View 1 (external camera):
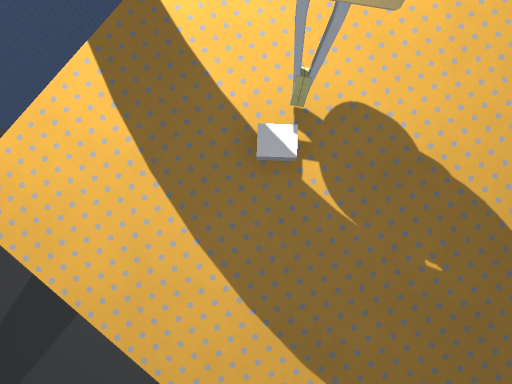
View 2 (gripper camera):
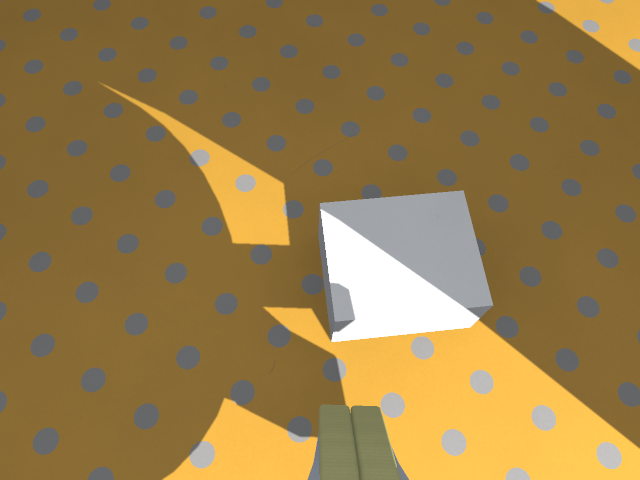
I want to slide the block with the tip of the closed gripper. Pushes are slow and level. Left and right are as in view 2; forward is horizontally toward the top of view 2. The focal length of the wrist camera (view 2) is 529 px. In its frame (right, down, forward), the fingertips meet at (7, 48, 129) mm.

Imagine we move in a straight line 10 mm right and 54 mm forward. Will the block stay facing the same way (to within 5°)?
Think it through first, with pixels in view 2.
The push goes from (348, 438) to (379, 238).
In view 2, it goes mostly up.
The center of mass is at (396, 266). Projected to the push's height, it's at (398, 262).
The push's line passes left of the center of mass.
Pushing up, left of the center of mass, turns it clockwise.
Answer: No.
